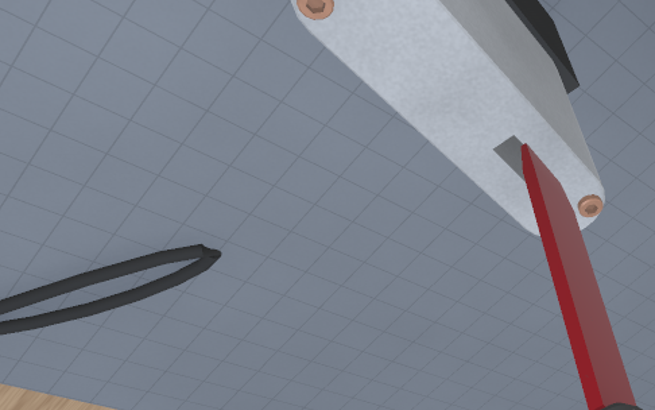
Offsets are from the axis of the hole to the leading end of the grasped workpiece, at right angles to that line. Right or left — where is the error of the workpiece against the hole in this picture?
Right
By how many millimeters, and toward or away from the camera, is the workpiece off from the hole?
2.8 mm toward the camera.
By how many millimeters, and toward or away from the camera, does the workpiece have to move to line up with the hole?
2.8 mm away from the camera.
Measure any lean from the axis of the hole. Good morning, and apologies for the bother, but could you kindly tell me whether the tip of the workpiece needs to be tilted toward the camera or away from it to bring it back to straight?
Toward
